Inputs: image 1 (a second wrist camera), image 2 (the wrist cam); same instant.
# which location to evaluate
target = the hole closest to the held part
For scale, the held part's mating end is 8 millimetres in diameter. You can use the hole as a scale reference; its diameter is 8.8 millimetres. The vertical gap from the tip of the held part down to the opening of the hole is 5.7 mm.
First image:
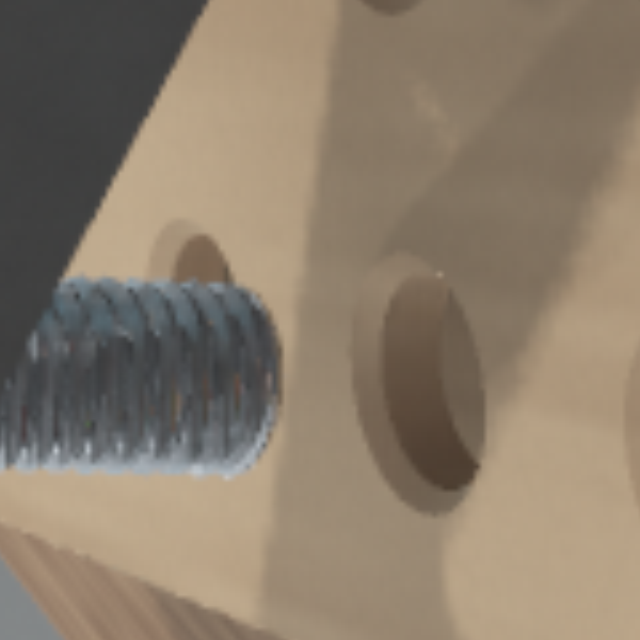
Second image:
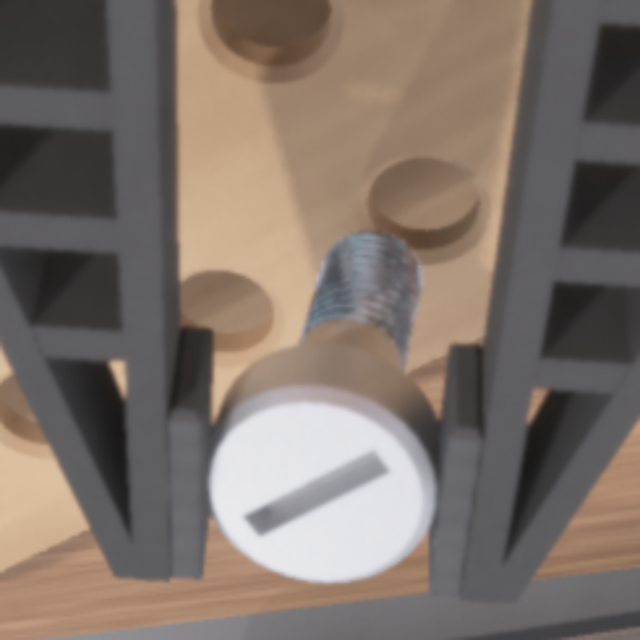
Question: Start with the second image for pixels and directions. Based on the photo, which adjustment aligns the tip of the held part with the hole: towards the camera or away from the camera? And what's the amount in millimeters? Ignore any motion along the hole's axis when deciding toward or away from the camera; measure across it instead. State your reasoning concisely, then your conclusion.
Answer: The second image: tip at (372, 273), hole at (423, 211)
The first image: tip at (238, 380), hole at (415, 385)
Let g be the gap along the axis, d the offset away from the second image's camera, and s the offset to the right in the second image
s ≈ -3.6 mm
In the second image it looks 4.9 mm out along the axis: 0.58 g + 0.81 d + 0.02 s = 4.9
In the first image it looks 6.8 mm out along the axis: 0.88 g + 0.35 d - 0.32 s = 6.8
Solving: g = 5.6 mm, d = 2.2 mm
Answer: Towards, 2.2 mm
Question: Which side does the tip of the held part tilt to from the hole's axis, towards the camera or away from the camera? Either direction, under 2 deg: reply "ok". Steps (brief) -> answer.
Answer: If it were straight, the held part would be seen about 38° from end-on
It's seen about 29° from end-on
Its back end leans 38 - 29 = 9° towards the camera, so its tip points away from the camera
Answer: Away
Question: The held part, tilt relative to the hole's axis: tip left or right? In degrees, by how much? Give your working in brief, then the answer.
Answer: Tip at (372, 273)
30 mm back along its center line: (315, 493)
If it were straight, that would be at (350, 555)
The difference has a component of 37.7 px left
At about 15.5 px/mm, that's 37.7 / 15.5 = 2.4 mm
Its back end leans asin(2.4 / 30) = 5° that way, so its tip points right
Answer: Right, 5 deg
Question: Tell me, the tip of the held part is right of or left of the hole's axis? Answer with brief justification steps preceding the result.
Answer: Tip at (372, 273), hole at (423, 211)
Gap along the axis ≈ 5.7 mm
Pushed straight in, it lands at (376, 229)
Its miss has a component of 46.0 px left
Scale that way ≈ 12.84 px/mm
Offset = 46.0 / 12.84 = 3.6 mm
Answer: Left
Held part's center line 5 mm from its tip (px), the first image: (127, 376)
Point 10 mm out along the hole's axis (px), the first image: (185, 422)
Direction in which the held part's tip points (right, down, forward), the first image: [0.95, 0.02, 0.31]
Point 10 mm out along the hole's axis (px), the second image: (419, 290)
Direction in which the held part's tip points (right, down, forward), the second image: [0.15, -0.58, 0.80]
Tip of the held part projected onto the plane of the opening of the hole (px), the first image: (364, 360)
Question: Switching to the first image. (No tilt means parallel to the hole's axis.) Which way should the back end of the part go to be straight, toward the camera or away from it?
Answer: Away from the camera, by 4°.
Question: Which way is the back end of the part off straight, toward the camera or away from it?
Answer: Toward the camera, by 4°.
